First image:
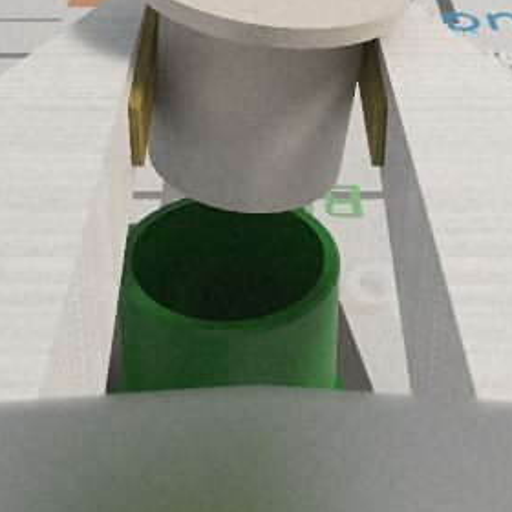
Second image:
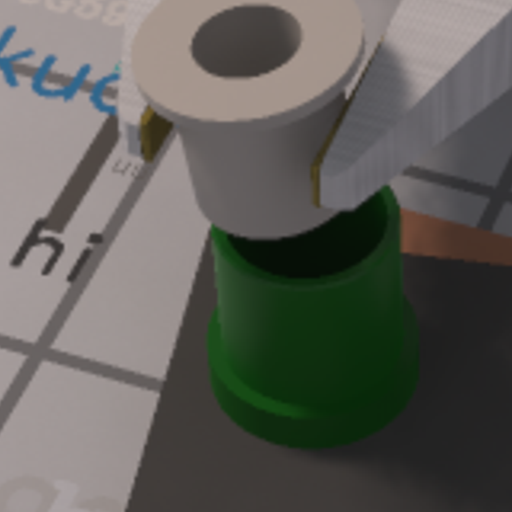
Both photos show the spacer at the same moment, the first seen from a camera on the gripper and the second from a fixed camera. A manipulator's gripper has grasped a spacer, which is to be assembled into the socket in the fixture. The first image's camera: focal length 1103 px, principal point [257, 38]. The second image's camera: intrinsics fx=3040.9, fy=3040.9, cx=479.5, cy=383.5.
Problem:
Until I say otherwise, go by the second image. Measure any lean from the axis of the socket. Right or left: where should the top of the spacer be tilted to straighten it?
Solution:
right
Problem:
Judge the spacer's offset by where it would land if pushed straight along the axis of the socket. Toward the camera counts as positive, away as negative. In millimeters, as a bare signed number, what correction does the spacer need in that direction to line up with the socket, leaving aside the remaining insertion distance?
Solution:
-3.0
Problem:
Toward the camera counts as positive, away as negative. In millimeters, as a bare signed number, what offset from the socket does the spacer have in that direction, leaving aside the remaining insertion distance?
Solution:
3.0
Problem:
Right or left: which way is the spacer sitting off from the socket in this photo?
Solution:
left
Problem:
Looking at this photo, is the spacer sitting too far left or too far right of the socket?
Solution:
It's sitting too far left.
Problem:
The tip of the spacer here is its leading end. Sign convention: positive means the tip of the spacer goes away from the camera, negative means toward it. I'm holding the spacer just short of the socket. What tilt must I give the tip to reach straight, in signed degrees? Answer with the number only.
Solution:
3
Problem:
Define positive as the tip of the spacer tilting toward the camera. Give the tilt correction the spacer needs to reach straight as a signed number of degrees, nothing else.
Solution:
-3
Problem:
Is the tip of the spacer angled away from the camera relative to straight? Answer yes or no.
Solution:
no
